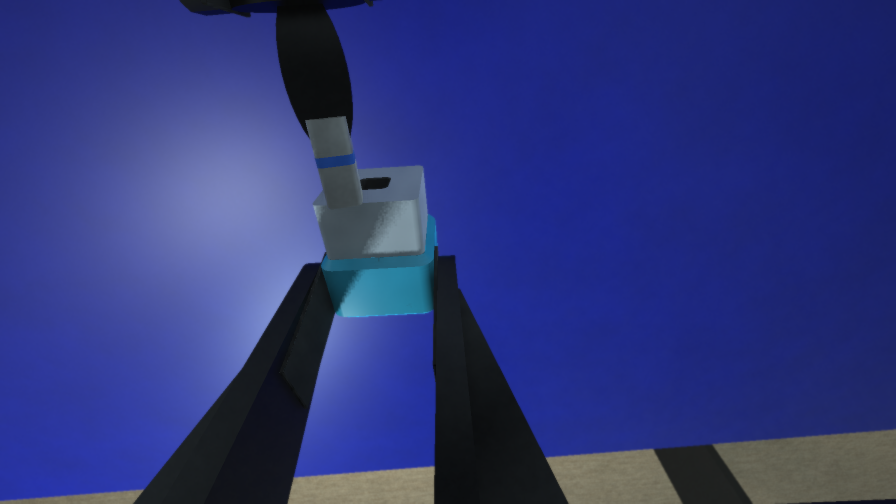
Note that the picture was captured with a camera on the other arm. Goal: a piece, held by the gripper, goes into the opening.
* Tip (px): (346, 202)
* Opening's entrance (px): (373, 183)
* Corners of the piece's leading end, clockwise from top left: (330, 199), (363, 194), (363, 205), (327, 210)
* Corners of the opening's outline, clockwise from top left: (361, 178), (390, 177), (386, 188), (354, 190)
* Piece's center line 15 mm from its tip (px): (322, 97)
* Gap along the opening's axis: 0.0010 m
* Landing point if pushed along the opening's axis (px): (347, 208)
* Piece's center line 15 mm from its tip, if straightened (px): (322, 97)

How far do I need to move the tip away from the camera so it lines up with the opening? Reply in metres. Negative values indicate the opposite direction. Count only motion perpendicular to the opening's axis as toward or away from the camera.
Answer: 0.0095

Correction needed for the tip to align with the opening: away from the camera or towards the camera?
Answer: Away

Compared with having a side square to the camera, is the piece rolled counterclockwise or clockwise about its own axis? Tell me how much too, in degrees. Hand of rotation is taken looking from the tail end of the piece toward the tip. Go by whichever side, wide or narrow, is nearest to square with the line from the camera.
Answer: 6 deg clockwise

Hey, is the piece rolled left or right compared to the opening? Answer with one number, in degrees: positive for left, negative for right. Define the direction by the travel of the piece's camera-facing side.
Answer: -12

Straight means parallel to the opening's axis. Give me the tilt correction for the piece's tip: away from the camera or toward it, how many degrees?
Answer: Away from the camera, 4°

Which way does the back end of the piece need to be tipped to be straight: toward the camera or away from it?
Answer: The back end needs to be tipped toward the camera.
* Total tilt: 4 deg
